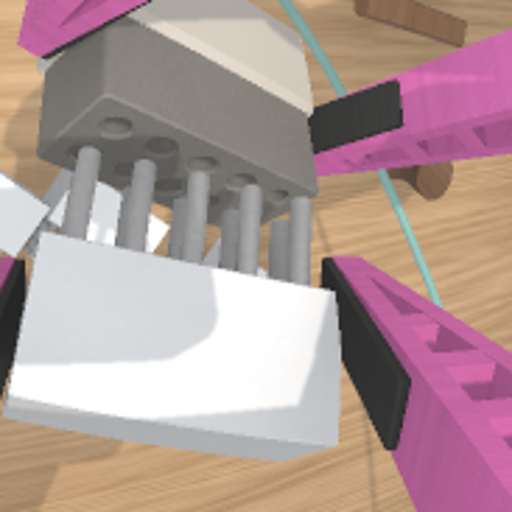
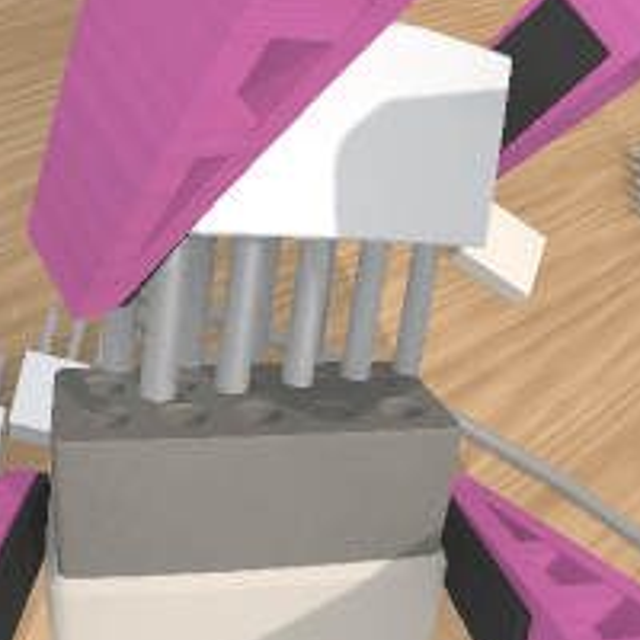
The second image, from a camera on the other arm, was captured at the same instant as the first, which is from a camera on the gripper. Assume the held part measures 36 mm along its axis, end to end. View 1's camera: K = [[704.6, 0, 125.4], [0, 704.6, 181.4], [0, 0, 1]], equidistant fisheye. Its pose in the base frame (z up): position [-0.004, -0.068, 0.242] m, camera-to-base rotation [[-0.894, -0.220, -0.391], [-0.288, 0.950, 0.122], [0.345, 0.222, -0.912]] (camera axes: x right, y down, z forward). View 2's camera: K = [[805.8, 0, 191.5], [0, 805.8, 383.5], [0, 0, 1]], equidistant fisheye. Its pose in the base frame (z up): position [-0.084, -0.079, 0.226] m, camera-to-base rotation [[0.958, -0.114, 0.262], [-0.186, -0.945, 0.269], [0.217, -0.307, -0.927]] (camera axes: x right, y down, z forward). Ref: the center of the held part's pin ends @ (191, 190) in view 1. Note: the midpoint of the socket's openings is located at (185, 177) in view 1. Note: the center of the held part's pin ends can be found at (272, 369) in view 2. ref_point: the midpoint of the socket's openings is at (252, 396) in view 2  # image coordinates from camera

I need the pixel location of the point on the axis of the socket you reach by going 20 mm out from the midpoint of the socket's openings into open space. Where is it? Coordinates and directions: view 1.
(189, 297)
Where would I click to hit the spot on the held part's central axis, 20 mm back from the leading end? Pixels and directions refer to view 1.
(177, 318)
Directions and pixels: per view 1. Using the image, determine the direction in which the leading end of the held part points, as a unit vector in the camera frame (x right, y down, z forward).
[0.13, -0.86, 0.50]
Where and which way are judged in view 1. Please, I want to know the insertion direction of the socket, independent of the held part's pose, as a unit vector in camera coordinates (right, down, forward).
[0.01, -0.85, 0.52]
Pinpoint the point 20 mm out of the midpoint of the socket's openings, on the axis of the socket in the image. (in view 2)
(263, 215)
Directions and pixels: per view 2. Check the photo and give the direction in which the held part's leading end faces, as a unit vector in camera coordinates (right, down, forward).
[-0.10, 0.95, 0.31]
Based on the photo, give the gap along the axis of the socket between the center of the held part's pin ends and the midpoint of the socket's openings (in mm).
4.3
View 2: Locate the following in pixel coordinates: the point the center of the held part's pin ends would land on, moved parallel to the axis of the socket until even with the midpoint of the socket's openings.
(269, 407)
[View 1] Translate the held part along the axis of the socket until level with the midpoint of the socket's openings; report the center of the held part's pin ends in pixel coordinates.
(190, 166)
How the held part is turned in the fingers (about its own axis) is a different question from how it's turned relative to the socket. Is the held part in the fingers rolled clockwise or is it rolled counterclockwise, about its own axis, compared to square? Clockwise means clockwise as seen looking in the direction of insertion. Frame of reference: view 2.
clockwise
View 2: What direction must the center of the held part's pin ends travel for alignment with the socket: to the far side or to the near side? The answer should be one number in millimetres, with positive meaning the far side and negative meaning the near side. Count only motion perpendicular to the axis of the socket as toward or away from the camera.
2.4
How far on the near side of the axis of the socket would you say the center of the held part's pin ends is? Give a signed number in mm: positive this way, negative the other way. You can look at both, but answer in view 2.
2.4
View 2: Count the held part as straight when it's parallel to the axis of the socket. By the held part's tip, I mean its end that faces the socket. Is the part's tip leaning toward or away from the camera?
It's leaning toward the camera.
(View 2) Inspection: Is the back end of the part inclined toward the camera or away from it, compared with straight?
The back end is inclined 6° away from the camera.
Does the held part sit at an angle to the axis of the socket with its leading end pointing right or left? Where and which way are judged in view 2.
left
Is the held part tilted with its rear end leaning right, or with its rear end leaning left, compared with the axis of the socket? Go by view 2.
right
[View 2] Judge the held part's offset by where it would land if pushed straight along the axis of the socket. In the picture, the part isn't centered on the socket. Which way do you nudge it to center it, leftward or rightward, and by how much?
Leftward, 2.0 mm
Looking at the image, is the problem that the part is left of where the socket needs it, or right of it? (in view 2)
It's right of it.
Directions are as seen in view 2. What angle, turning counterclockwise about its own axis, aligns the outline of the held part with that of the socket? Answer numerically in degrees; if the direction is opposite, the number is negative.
-24
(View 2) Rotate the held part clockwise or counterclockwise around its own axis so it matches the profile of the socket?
clockwise
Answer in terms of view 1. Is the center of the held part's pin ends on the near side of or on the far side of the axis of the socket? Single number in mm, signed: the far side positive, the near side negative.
-3.0
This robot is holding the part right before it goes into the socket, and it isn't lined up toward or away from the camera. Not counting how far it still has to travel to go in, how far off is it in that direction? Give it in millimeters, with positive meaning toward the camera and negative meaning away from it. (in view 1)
+3.0 mm
